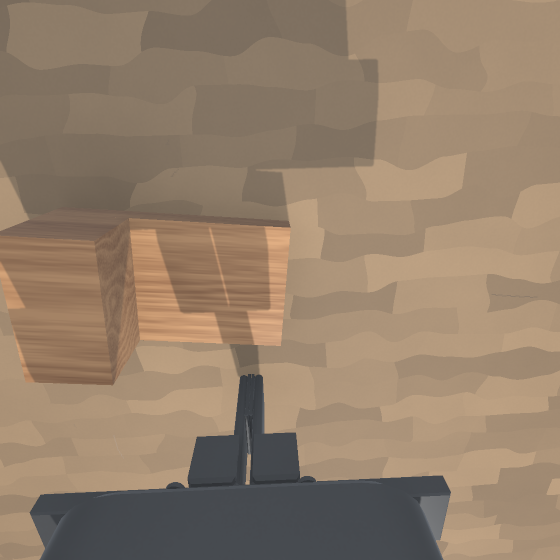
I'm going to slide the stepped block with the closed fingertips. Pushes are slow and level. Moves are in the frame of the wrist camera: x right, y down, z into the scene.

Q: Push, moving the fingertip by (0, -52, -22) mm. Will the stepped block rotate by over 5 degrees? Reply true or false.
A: true

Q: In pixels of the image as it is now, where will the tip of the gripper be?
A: (246, 263)

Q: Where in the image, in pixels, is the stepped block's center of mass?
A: (134, 287)

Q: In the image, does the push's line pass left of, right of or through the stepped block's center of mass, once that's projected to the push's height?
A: Right of it

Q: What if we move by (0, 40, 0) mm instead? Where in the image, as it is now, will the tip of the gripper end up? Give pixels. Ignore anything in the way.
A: (252, 489)

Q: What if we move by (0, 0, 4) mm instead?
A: (253, 388)

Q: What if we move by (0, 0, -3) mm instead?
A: (251, 394)
